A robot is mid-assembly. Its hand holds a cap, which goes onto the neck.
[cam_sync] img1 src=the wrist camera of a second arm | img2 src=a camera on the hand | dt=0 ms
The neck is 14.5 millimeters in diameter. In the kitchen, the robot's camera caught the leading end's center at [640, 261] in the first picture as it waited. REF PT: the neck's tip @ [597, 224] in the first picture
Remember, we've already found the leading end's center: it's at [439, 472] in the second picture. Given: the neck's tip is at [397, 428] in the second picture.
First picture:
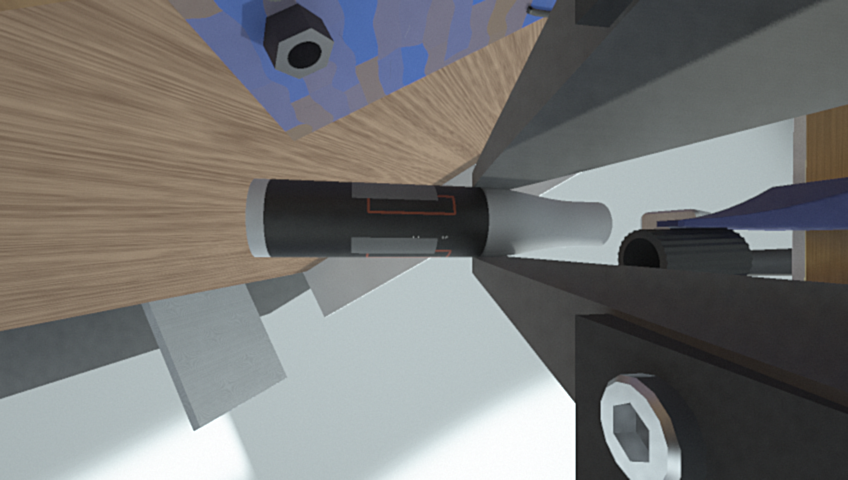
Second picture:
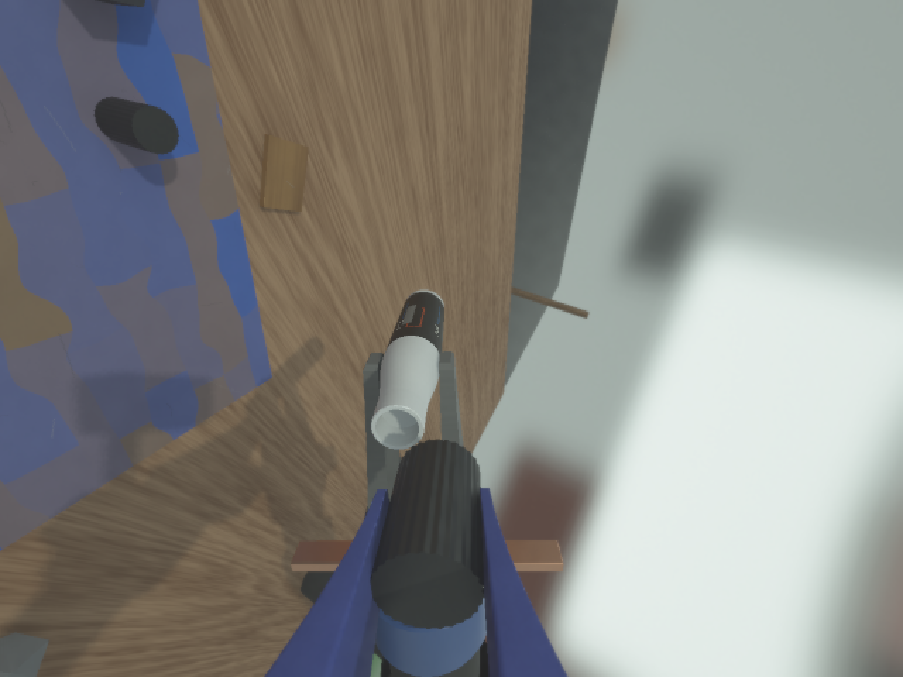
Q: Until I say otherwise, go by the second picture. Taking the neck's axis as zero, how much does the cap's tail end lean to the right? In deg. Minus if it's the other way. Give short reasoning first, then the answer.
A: Leading end at [439, 472]
30 mm back along its center line: [426, 591]
If it were straight, that would be at [433, 591]
The difference has a component of 7.0 px to the left
At about 5.63 px/mm, that's 7.0 / 5.63 = 1.2 mm
Its tail end leans asin(1.2 / 30) = 2° that way, so its leading end points to the right
So: -2
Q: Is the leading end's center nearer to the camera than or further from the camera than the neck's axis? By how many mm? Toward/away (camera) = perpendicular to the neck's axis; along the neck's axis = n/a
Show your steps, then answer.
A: The second picture: leading end at [439, 472], neck at [397, 428]
The first picture: leading end at [640, 261], neck at [597, 224]
Let g be the gap along the axis, d the offset away from the second picture's camera, and s the offset to the right in the second picture
s ≈ 12.3 mm
In the second picture it looks 8.4 mm out along the axis: 0.59 g + 0.8 d - 0.08 s = 8.4
In the first picture it looks 12.7 mm out along the axis: 0.8 g + 0.58 d + 0.13 s = 12.7
Solving: g = 11.5 mm, d = 3.2 mm
So: 3.2 mm further
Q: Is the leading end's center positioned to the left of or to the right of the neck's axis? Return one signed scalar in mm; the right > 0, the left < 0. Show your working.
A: Leading end at [439, 472], neck at [397, 428]
Gap along the axis ≈ 11.4 mm
Pushed straight on, it lands at [440, 443]
Its miss has a component of 45.1 px to the right
Scale that way ≈ 3.66 px/mm
Offset = 45.1 / 3.66 = 12.3 mm
So: 12.3
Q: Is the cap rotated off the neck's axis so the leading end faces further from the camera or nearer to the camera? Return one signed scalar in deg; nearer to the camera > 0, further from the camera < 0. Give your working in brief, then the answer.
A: If it were straight, the cap would be seen about 42° from end-on
It's seen about 42° from end-on
Its tail end leans 42 - 42 = 0°
So: 0
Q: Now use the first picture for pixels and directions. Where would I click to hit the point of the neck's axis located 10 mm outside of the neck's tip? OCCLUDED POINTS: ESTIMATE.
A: [624, 225]
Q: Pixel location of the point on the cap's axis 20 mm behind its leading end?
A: [693, 258]
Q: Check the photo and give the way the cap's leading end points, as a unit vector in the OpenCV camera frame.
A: [-0.98, 0.03, -0.19]
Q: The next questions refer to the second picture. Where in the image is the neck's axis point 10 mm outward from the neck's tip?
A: [391, 452]
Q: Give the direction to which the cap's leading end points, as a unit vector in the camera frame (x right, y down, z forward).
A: [0.06, -0.39, 0.92]
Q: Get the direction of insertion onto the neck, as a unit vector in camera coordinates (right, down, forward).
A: [0.02, -0.39, 0.92]
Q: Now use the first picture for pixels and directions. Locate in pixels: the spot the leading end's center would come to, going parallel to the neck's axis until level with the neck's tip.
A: [608, 261]
